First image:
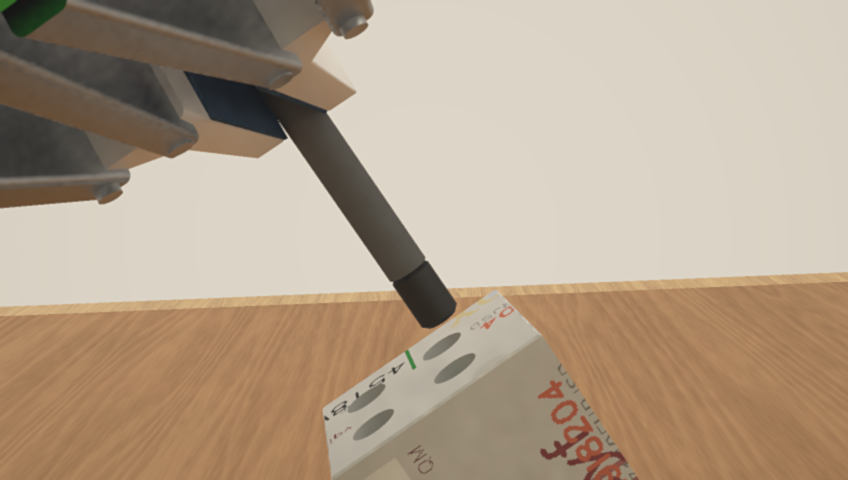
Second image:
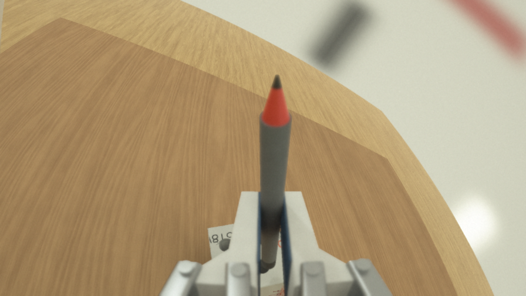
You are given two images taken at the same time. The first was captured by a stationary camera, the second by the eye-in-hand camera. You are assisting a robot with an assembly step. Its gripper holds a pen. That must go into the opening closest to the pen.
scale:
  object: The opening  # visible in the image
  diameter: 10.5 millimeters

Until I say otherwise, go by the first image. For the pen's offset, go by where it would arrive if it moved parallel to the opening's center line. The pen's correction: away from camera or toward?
Away from the camera.
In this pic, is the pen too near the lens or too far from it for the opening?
Too near
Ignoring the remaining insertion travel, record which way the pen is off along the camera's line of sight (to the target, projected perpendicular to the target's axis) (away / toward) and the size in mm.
Toward, 2.6 mm
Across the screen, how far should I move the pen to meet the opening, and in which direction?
3.6 mm to the left
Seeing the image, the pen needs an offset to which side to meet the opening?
The left
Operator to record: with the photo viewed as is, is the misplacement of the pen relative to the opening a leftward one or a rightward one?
Rightward
